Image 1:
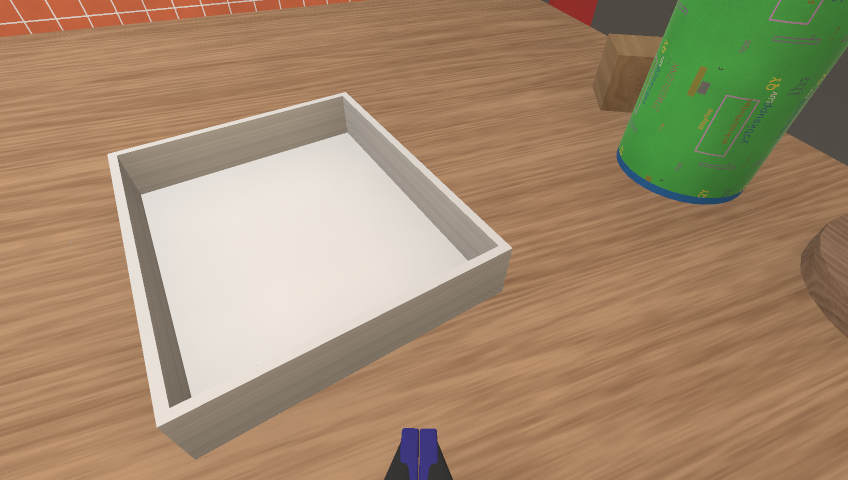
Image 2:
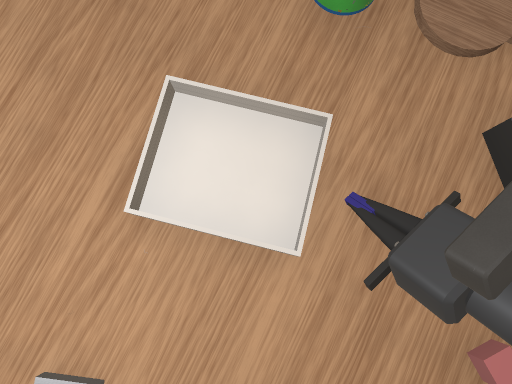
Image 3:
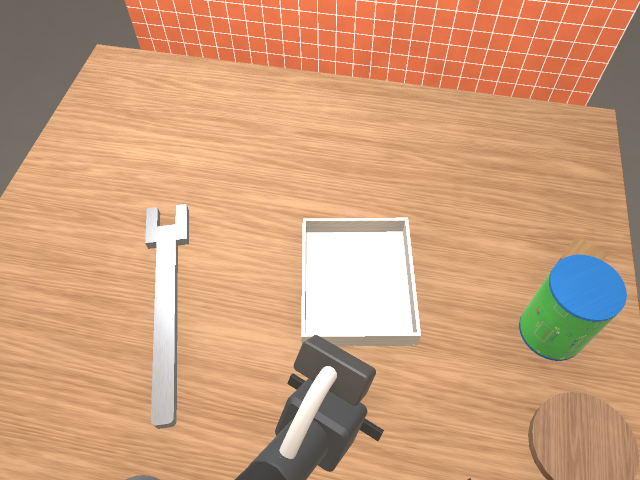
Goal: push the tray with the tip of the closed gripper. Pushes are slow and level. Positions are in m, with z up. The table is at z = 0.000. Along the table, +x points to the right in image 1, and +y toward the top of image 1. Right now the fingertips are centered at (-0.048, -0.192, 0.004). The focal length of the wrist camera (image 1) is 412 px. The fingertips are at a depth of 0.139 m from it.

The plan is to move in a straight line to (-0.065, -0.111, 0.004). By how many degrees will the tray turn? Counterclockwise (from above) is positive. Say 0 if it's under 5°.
14
